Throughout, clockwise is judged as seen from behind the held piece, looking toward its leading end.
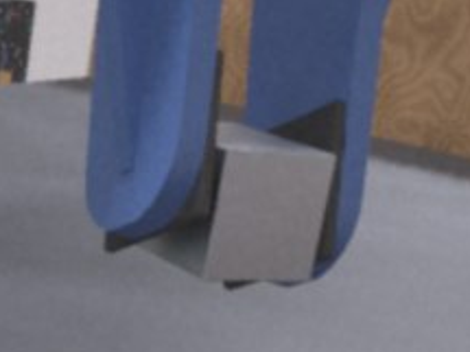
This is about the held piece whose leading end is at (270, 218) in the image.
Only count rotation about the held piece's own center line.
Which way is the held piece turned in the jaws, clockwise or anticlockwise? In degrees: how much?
Clockwise, 14°
